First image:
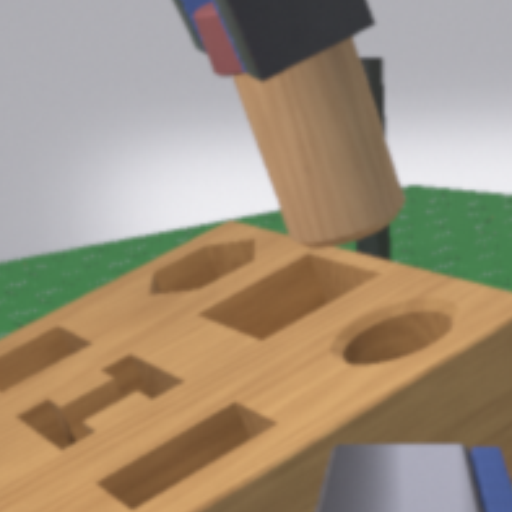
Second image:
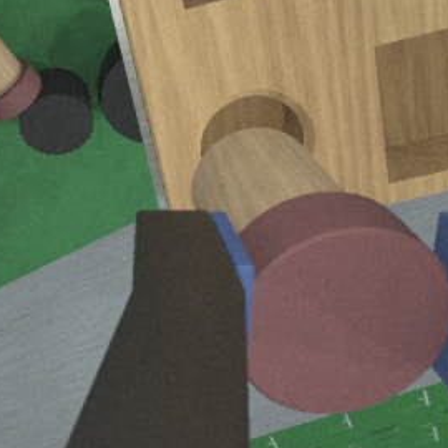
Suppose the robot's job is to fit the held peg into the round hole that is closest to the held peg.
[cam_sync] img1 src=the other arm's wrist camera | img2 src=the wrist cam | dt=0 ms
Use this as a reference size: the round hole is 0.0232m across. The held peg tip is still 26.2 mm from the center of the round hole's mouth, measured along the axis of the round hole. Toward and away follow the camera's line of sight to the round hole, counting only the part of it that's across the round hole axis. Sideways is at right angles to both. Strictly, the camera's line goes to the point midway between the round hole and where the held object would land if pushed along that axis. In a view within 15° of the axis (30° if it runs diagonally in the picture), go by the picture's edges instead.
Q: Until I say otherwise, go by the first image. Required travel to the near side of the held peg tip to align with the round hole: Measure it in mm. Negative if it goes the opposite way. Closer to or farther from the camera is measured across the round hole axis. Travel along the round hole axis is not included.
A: -7.5

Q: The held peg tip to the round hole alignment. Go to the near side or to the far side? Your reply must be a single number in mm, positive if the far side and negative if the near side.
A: 7.5

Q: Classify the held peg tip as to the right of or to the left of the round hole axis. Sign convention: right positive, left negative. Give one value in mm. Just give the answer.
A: -1.6

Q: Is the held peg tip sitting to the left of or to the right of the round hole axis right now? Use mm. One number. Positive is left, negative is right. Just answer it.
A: 1.6

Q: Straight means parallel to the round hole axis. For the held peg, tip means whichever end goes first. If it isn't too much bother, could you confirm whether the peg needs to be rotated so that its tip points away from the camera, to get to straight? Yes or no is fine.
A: Yes

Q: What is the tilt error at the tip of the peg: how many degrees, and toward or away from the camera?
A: 3° toward the camera
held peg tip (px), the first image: x=350, y=227
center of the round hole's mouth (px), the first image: x=394, y=330
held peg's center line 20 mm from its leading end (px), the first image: x=316, y=126
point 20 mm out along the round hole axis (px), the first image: x=364, y=241
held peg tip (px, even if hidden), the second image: x=249, y=181
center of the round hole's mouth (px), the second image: x=254, y=148
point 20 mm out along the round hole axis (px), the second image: x=276, y=183
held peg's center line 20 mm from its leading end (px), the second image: x=282, y=231
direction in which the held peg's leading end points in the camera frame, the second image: [-0.04, -0.38, 0.92]
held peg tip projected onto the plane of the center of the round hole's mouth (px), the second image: x=223, y=134
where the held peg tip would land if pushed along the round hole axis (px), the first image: x=391, y=347

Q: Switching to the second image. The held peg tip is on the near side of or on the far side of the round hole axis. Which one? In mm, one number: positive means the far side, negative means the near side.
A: -6.5

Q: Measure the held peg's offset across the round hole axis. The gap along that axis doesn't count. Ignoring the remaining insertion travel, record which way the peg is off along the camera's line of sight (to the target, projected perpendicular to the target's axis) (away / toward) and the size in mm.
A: Toward, 6.5 mm
